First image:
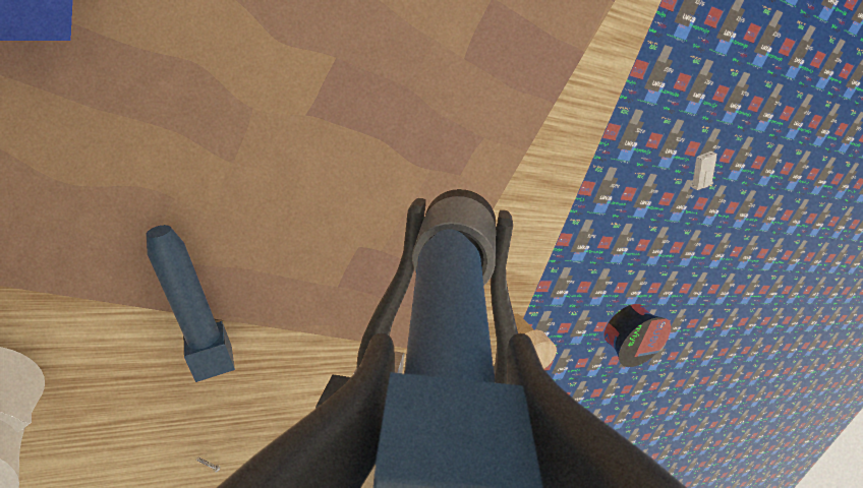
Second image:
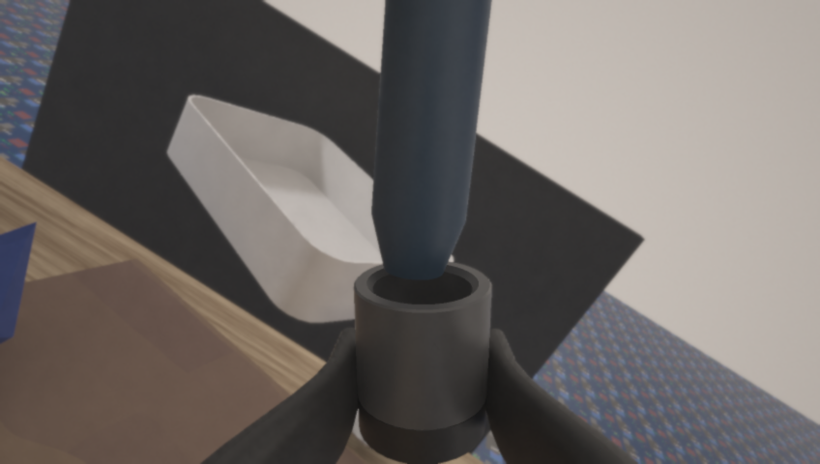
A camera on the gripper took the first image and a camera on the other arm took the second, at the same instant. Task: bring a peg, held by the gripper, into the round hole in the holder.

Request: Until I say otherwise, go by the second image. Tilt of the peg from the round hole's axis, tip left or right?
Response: left

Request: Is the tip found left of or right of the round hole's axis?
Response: left

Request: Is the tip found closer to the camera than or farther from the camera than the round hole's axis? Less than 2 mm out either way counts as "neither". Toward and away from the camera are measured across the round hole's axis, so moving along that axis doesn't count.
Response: farther

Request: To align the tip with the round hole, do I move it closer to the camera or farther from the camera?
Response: closer
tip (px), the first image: [449, 247]
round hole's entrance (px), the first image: [453, 261]
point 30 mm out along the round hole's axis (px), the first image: [444, 309]
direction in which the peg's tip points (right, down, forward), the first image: [0.02, -0.43, 0.90]
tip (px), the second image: [413, 268]
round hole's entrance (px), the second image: [422, 281]
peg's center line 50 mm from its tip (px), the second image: [437, 13]
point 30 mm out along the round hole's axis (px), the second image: [423, 129]
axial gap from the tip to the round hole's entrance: 0.7 mm
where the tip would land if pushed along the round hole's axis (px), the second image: [413, 272]
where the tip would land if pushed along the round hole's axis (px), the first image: [449, 246]

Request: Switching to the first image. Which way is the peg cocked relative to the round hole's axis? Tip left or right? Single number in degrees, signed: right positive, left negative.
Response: -5

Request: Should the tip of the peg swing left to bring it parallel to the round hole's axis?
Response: no

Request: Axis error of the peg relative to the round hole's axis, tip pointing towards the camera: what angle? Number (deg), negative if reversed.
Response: -1
